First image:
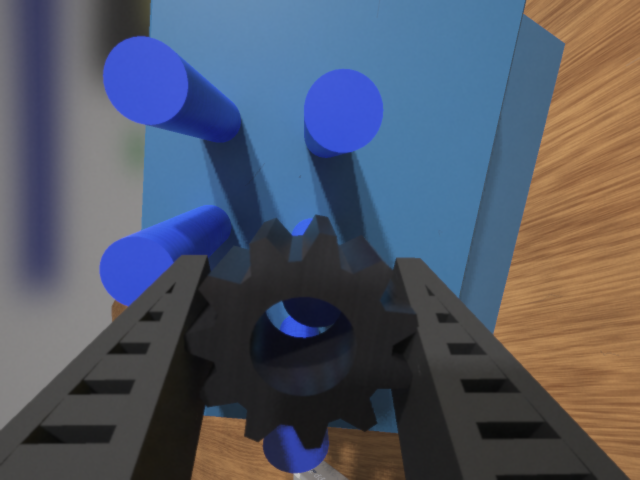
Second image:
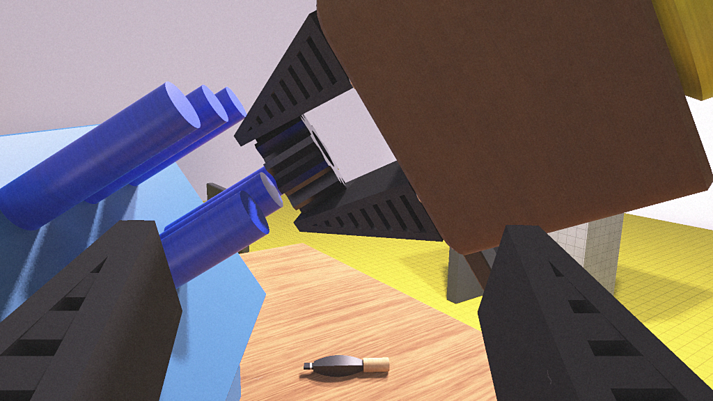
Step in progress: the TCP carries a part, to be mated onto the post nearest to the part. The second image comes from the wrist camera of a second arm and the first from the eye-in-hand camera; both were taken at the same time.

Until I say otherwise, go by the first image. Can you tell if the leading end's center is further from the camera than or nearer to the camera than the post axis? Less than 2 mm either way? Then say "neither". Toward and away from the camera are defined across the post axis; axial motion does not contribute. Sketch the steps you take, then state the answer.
The first image: leading end at [303, 300], post at [317, 293]
The second image: leading end at [280, 175], post at [271, 189]
Let g be the gap along the axis, d the offset away from the first image's camera, and s the offset to the right in the first image
s ≈ -2.6 mm
In the first image it looks 0.9 mm out along the axis: 0.34 g + 0.94 d + 0.05 s = 0.9
In the second image it looks 4.9 mm out along the axis: 0.98 g - 0.21 d + 0.06 s = 4.9
Solving: g = 5.0 mm, d = -0.7 mm
Final answer: neither
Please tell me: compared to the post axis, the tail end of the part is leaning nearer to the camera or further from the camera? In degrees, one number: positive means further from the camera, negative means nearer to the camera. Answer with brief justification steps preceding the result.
If it were straight, the part would be seen about 21° from end-on
It's seen about 21° from end-on
Its tail end leans 21 - 21 = 0°
Final answer: 0
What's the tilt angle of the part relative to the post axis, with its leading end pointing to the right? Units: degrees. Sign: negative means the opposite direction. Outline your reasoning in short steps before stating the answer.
Leading end at [303, 300]
10 mm back along its center line: [303, 324]
If it were straight, that would be at [303, 324]
The difference has a component of 0.0 px to the left
At about 6.72 px/mm, that's 0.0 / 6.72 = 0.0 mm
Its tail end leans asin(0.0 / 10) = 0° that way
Final answer: 0
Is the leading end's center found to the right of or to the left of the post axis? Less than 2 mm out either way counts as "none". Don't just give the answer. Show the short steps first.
Leading end at [303, 300], post at [317, 293]
Gap along the axis ≈ 5.0 mm
Pushed straight on, it lands at [303, 290]
Its miss has a component of 13.8 px to the left
Scale that way ≈ 5.28 px/mm
Offset = 13.8 / 5.28 = 2.6 mm
Final answer: Left
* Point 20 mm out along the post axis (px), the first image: [322, 344]
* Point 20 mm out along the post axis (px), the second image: [322, 158]
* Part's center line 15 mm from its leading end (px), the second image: [318, 151]
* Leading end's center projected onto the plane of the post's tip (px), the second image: [267, 182]
